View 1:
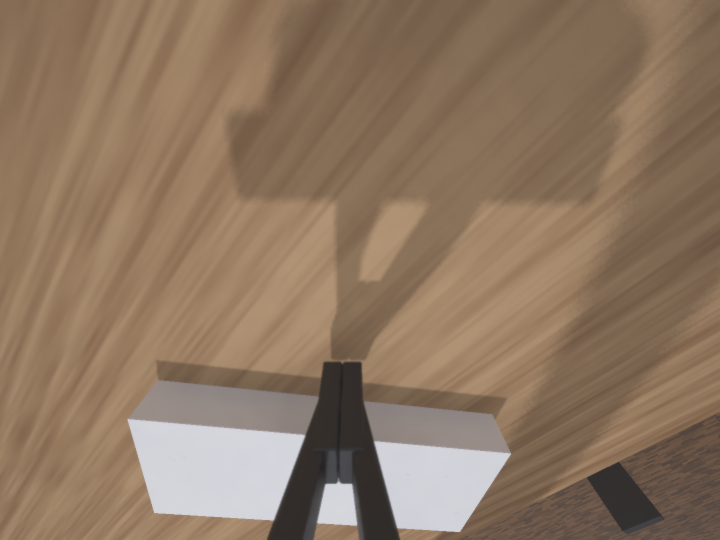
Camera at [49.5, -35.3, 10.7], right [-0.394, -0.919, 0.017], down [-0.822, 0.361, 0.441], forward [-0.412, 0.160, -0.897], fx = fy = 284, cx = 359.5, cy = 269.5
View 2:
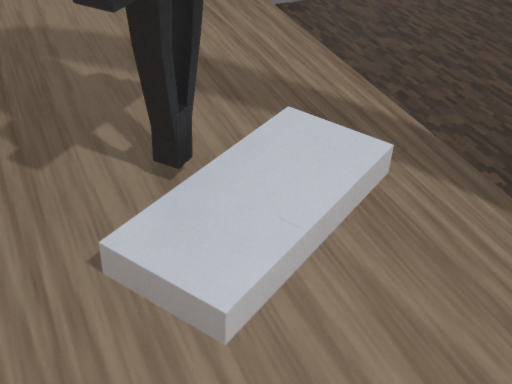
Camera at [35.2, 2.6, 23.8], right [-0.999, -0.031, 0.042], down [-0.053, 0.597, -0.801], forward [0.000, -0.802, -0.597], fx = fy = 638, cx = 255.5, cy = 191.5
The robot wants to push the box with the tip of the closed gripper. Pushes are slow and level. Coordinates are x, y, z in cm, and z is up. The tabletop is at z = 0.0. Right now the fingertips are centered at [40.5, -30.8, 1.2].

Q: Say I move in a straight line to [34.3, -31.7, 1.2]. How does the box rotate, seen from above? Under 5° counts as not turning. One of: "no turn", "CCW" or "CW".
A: CW

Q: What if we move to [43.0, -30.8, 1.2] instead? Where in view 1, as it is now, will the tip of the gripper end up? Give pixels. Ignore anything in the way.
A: [317, 336]

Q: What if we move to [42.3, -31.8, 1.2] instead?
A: [347, 341]

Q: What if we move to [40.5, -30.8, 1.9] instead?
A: [342, 388]

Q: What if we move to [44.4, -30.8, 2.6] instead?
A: [294, 333]
